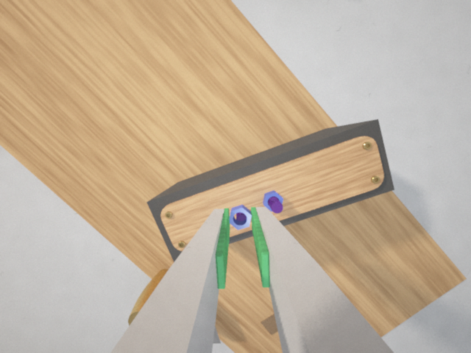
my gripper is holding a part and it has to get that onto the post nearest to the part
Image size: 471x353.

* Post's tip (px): (242, 219)
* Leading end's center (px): (240, 214)
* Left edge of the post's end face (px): (236, 220)
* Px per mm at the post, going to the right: 2.0
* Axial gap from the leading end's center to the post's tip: 2.1 mm
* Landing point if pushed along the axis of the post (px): (240, 213)
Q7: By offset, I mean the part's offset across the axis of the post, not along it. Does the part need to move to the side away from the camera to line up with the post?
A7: Yes
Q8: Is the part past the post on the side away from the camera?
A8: No
